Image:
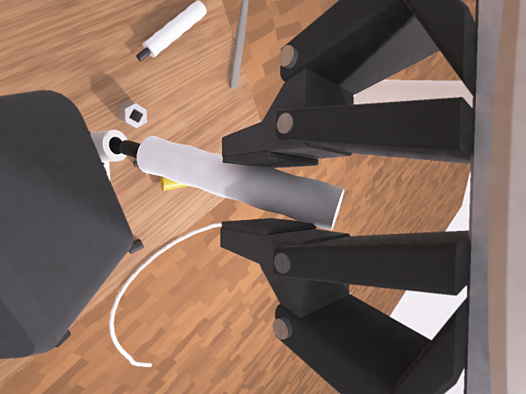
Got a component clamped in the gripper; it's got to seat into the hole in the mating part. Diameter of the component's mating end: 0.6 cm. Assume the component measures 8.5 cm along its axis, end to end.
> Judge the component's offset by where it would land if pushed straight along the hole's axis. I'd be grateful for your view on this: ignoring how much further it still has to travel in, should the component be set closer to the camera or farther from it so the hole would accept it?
farther
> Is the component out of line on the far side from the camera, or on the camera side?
On the camera side, 1 mm.
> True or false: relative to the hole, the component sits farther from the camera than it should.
False
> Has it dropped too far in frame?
Yes
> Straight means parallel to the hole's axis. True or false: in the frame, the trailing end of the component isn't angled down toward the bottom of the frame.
False
